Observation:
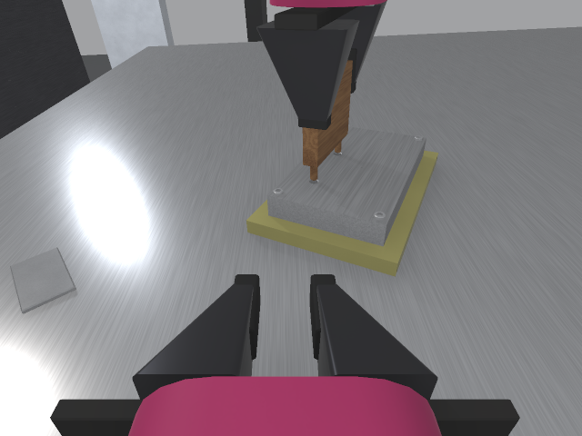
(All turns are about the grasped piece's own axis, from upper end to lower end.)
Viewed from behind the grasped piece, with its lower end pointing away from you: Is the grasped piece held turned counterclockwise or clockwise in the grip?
Clockwise
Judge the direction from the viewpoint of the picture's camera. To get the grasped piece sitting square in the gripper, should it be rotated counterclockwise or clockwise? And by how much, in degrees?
6.3° counterclockwise
